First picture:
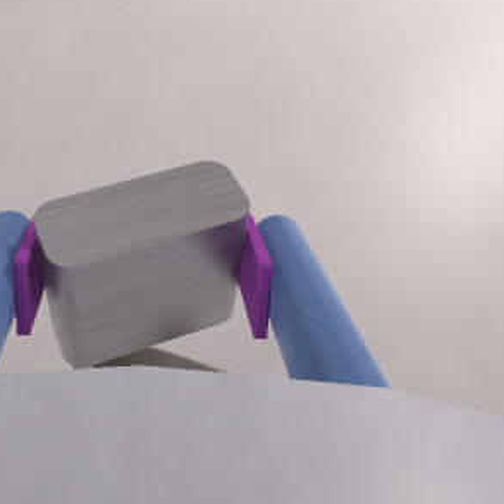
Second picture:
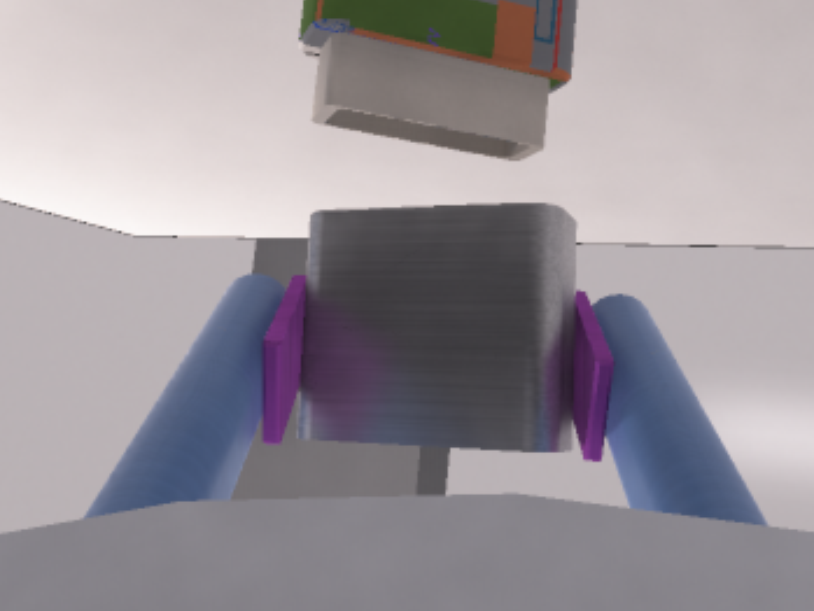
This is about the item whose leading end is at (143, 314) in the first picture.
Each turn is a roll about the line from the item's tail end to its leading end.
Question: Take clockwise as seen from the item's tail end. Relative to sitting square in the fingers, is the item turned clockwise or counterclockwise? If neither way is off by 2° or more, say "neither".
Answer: Counterclockwise
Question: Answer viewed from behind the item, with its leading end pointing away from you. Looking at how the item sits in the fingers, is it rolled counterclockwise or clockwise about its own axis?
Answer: Counterclockwise
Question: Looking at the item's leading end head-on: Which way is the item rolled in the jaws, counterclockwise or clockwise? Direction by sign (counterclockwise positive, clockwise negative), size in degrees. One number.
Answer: -21
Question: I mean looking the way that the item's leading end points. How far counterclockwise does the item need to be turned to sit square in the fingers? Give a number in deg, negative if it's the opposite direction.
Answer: -21
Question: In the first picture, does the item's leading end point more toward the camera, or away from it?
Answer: Away
